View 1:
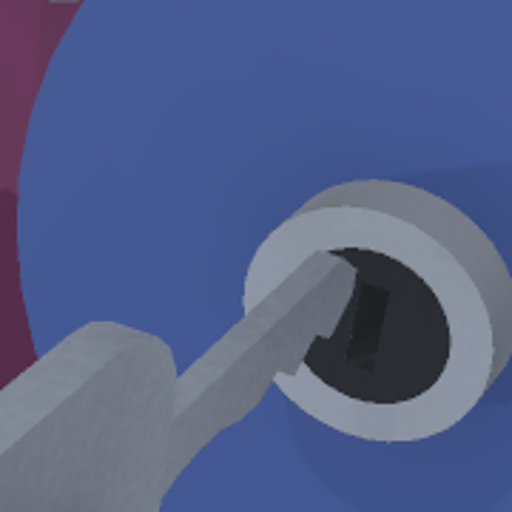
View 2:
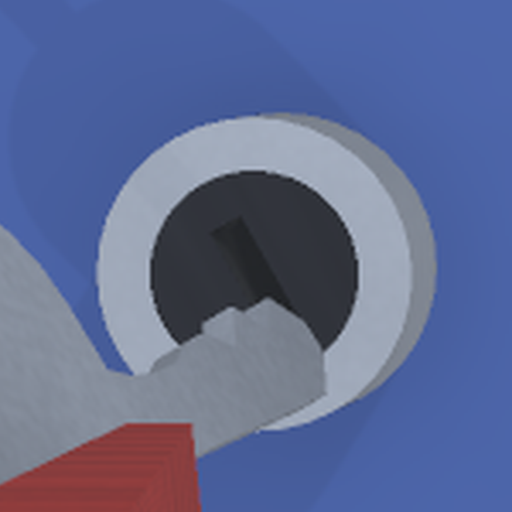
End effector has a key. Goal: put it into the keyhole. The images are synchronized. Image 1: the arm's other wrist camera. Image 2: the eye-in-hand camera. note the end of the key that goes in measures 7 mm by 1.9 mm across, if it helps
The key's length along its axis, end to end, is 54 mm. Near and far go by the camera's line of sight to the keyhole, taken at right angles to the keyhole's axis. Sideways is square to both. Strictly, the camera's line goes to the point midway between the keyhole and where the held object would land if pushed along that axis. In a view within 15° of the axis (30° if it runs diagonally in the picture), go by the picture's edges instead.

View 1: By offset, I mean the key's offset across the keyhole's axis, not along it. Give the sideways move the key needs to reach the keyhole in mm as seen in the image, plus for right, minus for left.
+3.8 mm
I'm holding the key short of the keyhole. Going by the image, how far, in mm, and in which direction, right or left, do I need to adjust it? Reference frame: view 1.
3.8 mm, right
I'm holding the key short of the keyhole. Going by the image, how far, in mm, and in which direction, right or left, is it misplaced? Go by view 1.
3.8 mm, left
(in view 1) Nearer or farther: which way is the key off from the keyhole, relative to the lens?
Nearer
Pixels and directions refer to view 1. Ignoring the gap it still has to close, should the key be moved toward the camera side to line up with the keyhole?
No
